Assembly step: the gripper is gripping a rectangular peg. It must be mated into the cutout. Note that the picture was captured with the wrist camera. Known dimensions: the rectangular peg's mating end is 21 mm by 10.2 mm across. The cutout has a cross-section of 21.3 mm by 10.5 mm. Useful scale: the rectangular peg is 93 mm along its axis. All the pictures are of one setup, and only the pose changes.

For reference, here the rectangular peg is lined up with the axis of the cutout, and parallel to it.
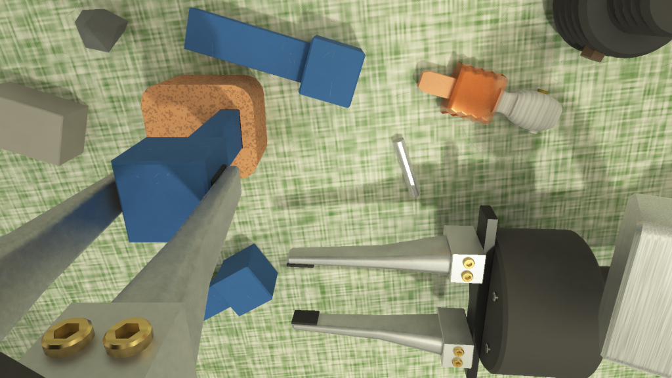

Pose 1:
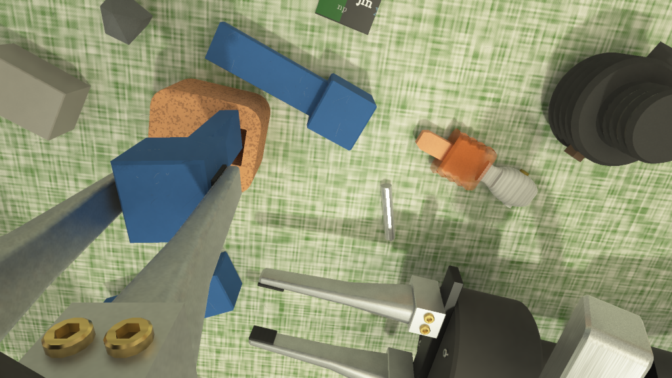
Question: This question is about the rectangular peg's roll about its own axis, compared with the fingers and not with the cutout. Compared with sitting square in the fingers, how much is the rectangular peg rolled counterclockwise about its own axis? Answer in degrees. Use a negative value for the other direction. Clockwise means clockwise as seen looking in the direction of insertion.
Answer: 1
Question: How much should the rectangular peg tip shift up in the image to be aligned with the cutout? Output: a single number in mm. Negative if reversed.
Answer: -9.8
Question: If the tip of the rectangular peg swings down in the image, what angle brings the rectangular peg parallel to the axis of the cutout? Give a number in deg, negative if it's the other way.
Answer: 0
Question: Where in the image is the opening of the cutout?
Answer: (234, 146)
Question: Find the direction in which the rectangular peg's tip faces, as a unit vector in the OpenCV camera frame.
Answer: [0.00, -0.39, 0.92]

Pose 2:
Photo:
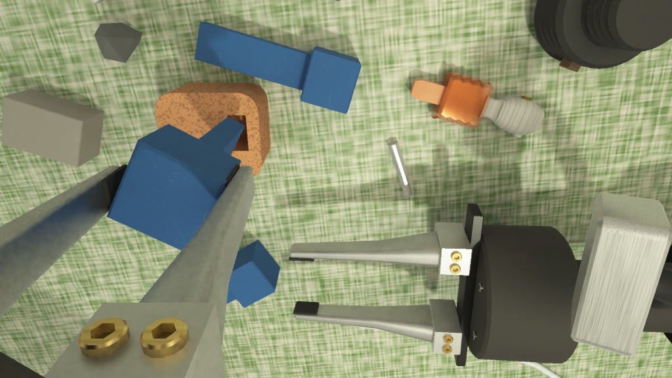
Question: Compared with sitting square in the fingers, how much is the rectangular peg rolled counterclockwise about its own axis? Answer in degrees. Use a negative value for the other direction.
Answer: -29
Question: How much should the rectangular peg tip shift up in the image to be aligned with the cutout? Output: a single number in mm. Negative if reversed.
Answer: -2.5
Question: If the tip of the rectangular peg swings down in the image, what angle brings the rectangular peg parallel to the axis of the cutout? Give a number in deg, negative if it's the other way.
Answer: -4
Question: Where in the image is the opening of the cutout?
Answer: (238, 133)
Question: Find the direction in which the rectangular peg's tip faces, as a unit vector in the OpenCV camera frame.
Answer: [-0.02, -0.33, 0.94]

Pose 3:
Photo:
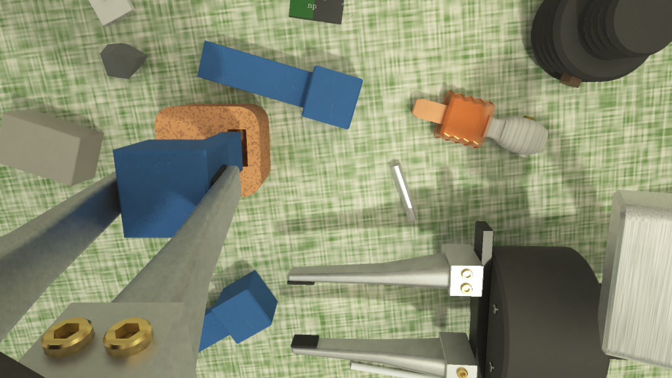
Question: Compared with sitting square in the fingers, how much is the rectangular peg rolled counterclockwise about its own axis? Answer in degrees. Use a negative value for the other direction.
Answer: 0
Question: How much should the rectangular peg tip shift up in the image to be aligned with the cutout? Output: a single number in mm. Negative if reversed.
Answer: 0.0
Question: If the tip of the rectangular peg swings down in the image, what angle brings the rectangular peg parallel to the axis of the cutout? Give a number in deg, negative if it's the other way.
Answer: 0
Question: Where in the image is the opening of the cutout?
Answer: (237, 148)
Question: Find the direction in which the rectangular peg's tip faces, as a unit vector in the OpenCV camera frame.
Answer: [0.00, -0.24, 0.97]

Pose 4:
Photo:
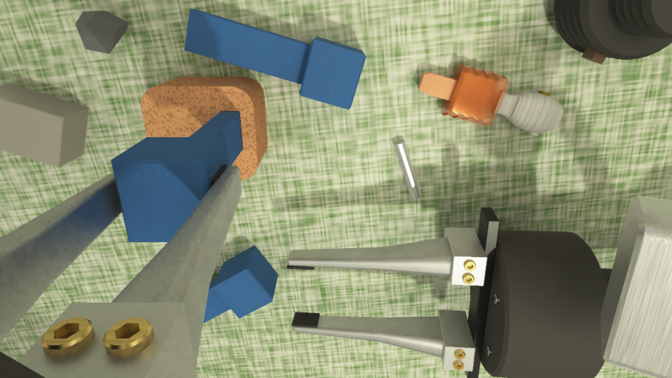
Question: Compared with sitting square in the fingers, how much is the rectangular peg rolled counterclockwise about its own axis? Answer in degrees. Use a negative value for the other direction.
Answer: 0
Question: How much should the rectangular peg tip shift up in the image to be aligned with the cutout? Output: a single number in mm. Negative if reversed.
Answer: 0.0
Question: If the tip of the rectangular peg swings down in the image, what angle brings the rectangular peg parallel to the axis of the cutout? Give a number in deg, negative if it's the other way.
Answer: 0
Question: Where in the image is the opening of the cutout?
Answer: (231, 130)
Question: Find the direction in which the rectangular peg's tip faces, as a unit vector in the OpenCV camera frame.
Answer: [0.00, -0.38, 0.92]

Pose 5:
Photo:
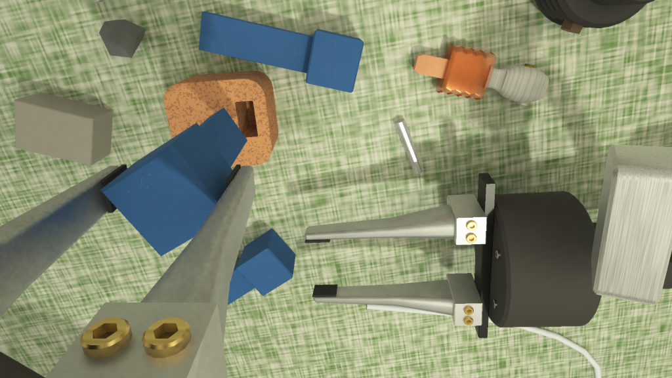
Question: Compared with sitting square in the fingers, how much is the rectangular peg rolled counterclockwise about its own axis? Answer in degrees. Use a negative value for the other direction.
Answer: 31
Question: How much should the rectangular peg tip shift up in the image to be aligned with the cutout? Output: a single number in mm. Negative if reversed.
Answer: -0.7
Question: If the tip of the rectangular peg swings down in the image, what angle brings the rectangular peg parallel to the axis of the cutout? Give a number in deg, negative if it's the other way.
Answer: 0
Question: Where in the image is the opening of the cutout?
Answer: (246, 119)
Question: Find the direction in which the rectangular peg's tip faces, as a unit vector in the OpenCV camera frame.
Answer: [-0.02, -0.40, 0.92]

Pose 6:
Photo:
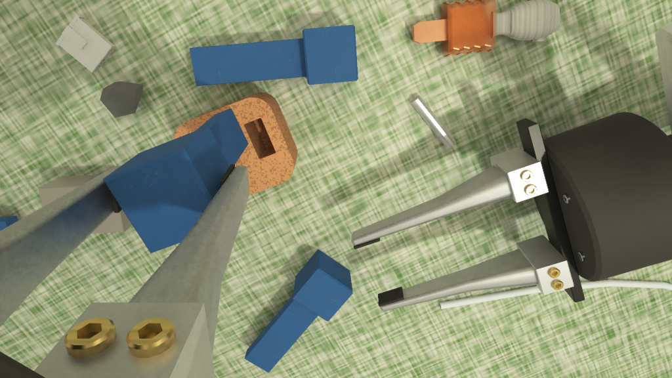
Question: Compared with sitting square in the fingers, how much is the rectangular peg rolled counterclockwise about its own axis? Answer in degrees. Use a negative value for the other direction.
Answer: 21
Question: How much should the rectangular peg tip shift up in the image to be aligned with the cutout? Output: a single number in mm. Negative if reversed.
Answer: -7.1
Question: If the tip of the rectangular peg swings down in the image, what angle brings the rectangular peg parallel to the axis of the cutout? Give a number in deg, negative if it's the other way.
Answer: 6
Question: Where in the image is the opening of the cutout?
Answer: (260, 138)
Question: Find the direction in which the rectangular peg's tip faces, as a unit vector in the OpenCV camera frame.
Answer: [0.00, -0.39, 0.92]

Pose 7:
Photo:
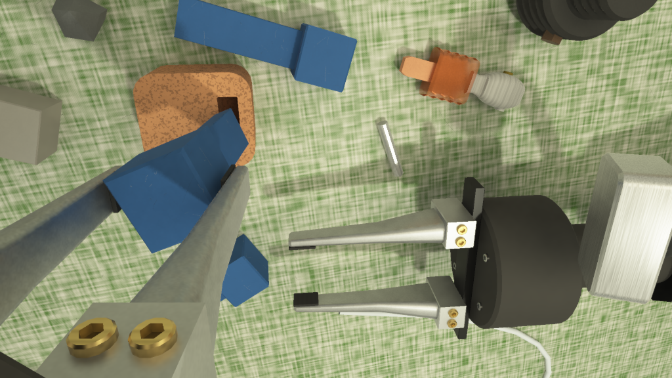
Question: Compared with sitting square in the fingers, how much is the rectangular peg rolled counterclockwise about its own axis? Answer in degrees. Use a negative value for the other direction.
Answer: 22
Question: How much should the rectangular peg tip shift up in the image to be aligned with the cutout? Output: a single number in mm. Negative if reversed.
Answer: 5.8
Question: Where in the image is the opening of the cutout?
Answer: (229, 117)
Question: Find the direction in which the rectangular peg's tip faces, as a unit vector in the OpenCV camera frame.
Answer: [0.00, -0.39, 0.92]
